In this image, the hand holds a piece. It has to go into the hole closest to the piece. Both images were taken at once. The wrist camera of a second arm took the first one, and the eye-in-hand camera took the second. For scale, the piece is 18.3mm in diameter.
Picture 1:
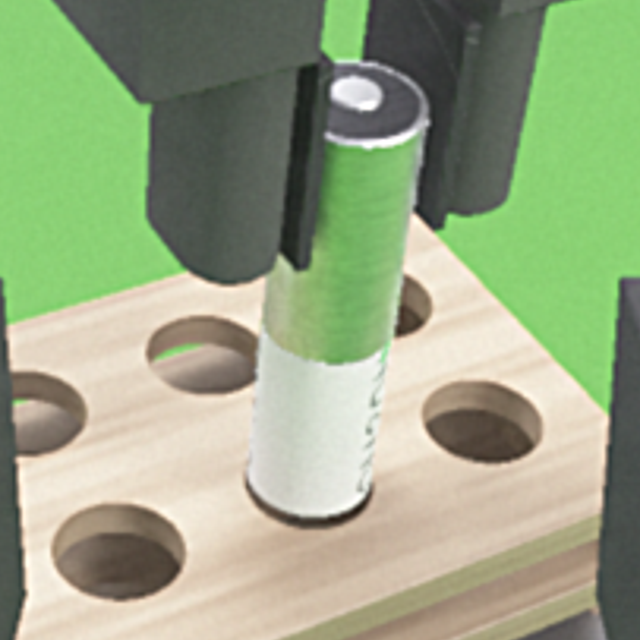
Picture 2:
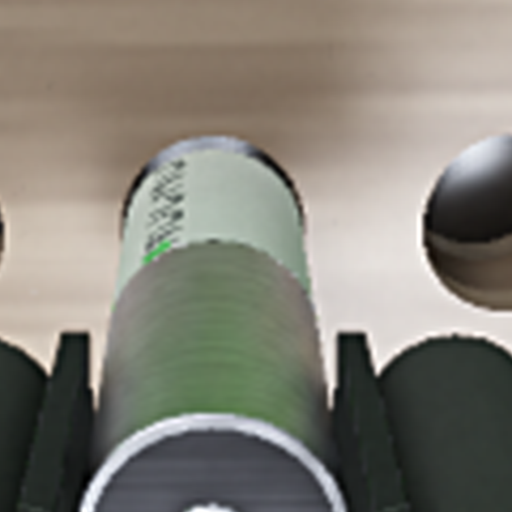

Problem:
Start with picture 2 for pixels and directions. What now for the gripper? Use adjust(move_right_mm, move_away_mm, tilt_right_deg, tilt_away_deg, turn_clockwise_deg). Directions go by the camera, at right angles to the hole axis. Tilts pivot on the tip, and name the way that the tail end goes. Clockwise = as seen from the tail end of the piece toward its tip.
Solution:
adjust(-0.1, -0.3, 0, 0, 0)

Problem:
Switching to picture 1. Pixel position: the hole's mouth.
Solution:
(308, 483)

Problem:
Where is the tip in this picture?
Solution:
(308, 473)

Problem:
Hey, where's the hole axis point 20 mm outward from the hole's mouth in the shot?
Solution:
(322, 382)

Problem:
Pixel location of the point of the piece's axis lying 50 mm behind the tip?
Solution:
(343, 197)

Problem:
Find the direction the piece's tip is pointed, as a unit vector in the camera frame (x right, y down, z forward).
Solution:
[-0.09, 0.70, 0.71]

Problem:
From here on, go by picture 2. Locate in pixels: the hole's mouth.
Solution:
(212, 228)

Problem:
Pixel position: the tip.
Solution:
(213, 236)

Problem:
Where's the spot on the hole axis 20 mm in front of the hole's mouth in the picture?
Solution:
(212, 293)

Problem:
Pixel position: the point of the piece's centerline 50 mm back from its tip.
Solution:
(213, 444)

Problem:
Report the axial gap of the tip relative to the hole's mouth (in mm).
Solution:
2 mm

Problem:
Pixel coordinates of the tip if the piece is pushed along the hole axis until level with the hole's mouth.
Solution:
(213, 231)

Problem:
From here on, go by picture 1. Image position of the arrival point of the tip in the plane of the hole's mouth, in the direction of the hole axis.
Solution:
(307, 481)

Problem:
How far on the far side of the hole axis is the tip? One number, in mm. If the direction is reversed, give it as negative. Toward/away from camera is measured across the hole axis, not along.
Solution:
0

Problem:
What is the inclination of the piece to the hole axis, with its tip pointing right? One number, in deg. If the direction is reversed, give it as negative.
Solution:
0
